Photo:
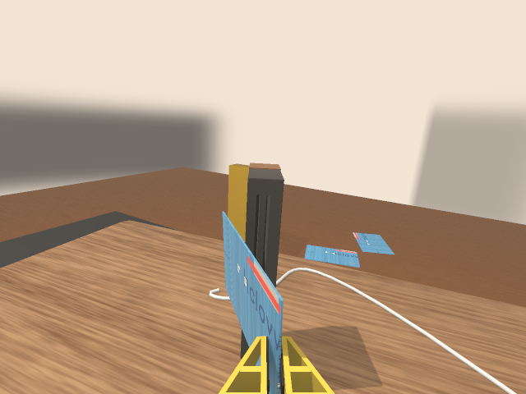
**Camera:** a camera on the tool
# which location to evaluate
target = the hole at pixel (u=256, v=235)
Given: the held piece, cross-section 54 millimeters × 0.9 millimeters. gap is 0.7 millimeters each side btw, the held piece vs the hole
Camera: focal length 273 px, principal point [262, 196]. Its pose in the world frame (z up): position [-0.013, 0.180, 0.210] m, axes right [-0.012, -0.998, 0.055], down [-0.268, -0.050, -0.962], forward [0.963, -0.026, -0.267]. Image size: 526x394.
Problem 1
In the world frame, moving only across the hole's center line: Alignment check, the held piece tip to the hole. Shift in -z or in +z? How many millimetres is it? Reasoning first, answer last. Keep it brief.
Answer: Move right ≈ 18.8 mm, along [0.00, -0.99, -0.11]
Move away from the camera ≈ -9.9 mm, along [0.00, 0.11, -0.99]
z: 18.8 × -0.11 + -9.9 × -0.99 = 7.7 mm
=> +z, 7.7 mm
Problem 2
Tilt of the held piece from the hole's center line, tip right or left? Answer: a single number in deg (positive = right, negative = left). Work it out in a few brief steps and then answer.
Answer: Tip at [224, 251]
50 mm back along its center line: [248, 300]
If it were straight, that would be at [211, 301]
The difference has a component of 37.2 px right
At about 2.15 px/mm, that's 37.2 / 2.15 = 17.3 mm
Its rear end leans asin(17.3 / 50) = 20° that way, so its tip points left
=> -20
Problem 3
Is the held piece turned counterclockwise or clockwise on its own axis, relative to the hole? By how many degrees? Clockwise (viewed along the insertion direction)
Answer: counterclockwise, 3 degrees
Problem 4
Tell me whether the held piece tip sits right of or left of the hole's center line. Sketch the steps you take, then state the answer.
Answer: Tip at [224, 251], hole at [256, 235]
Gap along the axis ≈ 8.7 mm
Pushed straight in, it lands at [226, 245]
Its miss has a component of 28.4 px left
Scale that way ≈ 1.51 px/mm
Offset = 28.4 / 1.51 = 18.8 mm
=> left
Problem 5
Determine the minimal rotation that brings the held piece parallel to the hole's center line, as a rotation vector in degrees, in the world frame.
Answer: [0, 1, -20]
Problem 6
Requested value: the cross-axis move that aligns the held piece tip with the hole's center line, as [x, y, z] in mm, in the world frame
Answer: [0.0, -19.7, 7.8]
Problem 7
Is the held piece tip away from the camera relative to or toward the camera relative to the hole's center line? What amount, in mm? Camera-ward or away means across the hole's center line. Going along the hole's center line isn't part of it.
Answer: away, 9.9 mm
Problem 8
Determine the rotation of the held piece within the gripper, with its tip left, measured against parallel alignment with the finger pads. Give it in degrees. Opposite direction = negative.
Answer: 21
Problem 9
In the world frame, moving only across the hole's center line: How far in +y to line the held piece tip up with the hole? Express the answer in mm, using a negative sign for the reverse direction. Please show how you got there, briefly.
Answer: Move right ≈ 18.8 mm, along [0.00, -0.99, -0.11]
Move away from the camera ≈ -9.9 mm, along [0.00, 0.11, -0.99]
y: 18.8 × -0.99 + -9.9 × 0.11 = -19.7 mm
=> -19.7
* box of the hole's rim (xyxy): [252, 195, 260, 272]
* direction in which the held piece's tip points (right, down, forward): [-0.35, -0.29, 0.89]
